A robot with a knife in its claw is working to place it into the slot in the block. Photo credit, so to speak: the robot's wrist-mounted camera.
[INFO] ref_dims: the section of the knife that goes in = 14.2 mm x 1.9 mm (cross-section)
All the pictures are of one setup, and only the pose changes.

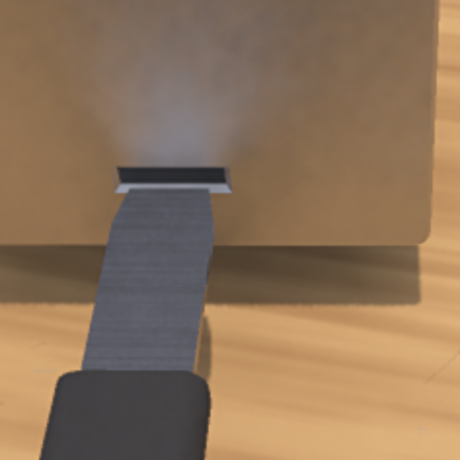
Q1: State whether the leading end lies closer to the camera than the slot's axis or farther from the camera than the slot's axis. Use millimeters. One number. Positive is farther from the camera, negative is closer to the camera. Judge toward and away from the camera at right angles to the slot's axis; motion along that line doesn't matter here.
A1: 0
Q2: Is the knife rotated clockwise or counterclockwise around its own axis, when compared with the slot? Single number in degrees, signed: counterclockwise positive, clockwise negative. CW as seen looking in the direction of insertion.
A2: 0
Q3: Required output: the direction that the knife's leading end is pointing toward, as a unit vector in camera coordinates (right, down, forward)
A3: [0.02, -0.75, 0.66]

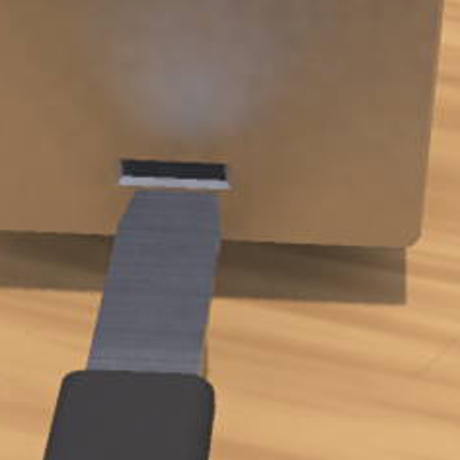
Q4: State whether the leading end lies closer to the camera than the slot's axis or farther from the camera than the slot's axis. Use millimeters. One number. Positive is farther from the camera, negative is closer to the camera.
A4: -3
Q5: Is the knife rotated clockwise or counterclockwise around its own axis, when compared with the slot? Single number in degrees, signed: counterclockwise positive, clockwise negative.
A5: 1
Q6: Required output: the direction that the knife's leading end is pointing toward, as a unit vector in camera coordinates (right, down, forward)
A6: [0.03, -0.75, 0.66]

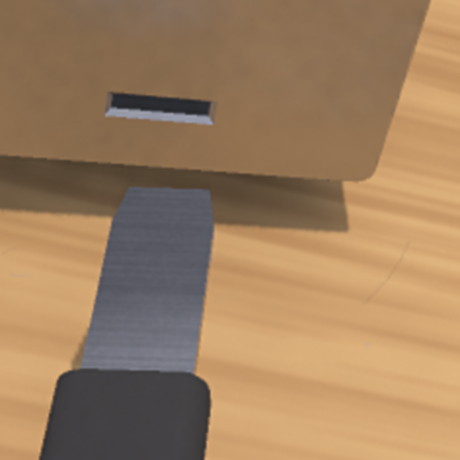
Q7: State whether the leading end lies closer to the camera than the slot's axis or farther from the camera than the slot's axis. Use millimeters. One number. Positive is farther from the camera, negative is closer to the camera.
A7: -7
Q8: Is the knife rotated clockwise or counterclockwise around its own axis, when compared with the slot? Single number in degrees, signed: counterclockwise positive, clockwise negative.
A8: 11
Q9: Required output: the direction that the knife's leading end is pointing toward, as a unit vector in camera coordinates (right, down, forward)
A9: [0.02, -0.75, 0.66]

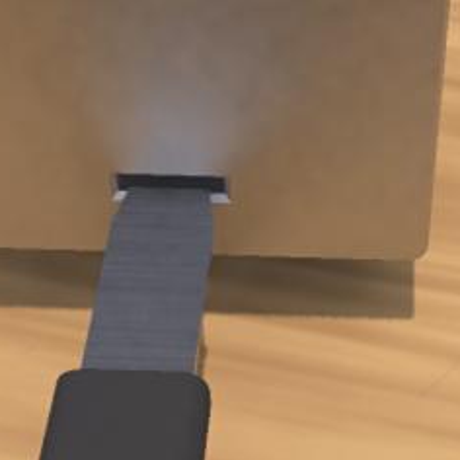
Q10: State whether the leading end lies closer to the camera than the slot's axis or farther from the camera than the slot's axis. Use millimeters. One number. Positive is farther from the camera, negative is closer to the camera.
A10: 0
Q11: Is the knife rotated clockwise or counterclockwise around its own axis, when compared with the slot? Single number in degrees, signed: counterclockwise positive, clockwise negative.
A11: 0
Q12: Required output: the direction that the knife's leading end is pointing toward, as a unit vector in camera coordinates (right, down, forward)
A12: [0.02, -0.75, 0.66]

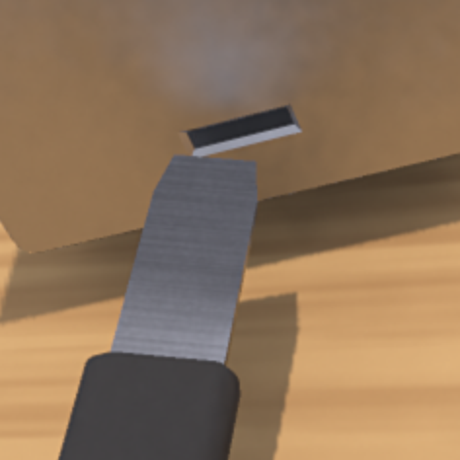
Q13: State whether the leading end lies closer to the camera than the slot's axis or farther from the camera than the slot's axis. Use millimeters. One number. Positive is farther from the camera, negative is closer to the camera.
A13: 0
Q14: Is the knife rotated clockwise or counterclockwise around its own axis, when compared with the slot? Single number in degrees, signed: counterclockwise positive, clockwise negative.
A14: -19
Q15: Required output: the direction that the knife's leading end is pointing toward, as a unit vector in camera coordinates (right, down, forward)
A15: [0.10, -0.80, 0.60]

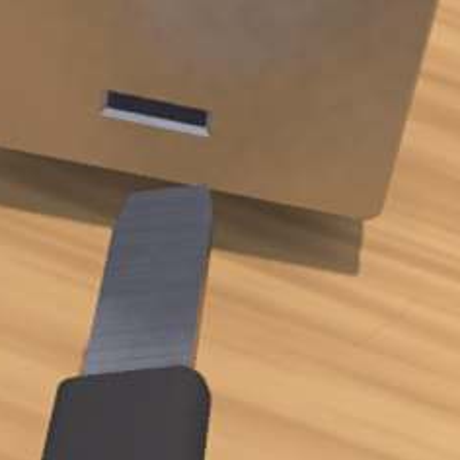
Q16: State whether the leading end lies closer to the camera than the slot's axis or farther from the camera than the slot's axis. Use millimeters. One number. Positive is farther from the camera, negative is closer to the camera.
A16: -2
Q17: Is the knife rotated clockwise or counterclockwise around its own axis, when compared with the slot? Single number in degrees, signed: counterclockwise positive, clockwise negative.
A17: 21
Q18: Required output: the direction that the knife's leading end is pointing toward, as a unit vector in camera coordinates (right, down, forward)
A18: [0.02, -0.75, 0.66]

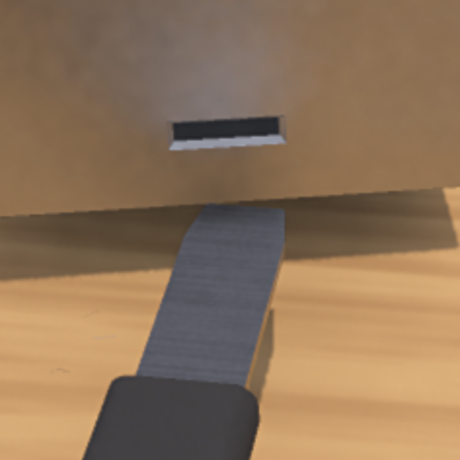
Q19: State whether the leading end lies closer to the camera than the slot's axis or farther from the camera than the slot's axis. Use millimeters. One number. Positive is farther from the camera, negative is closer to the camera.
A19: 7
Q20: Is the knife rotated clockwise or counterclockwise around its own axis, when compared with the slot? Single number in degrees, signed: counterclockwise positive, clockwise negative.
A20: 2
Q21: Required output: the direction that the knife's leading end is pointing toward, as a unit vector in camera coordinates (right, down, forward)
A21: [0.14, -0.72, 0.68]
